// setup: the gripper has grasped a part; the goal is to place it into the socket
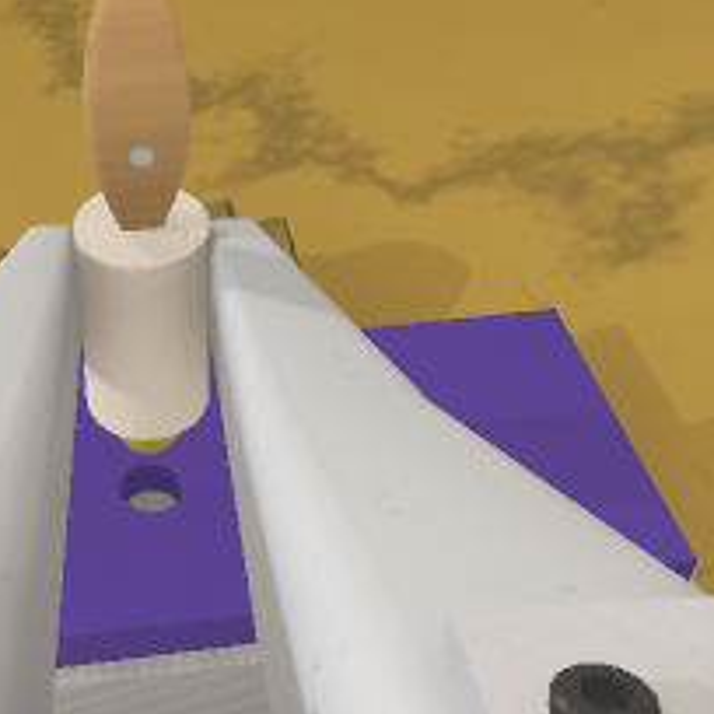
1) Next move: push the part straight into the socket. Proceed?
Yes. It's lined up and straight, so guide it straight in.
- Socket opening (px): [151, 485]
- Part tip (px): [149, 430]
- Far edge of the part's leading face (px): [148, 408]
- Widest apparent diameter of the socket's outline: 61 px
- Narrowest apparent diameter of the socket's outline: 48 px
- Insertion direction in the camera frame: [0.03, 0.81, 0.59]
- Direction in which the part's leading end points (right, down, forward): [0.03, 0.81, 0.59]
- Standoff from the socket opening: 10.7 mm
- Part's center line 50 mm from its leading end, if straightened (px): [137, 107]
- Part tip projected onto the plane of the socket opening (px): [151, 485]
